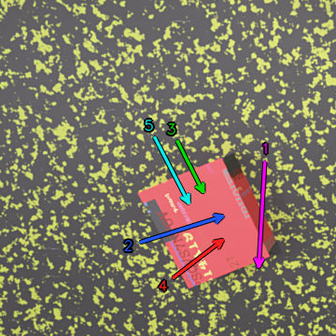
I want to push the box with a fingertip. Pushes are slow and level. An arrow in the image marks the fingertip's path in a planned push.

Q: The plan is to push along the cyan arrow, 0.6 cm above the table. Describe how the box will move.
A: It slides, and turns counterclockwise by about 5° (seen from above).
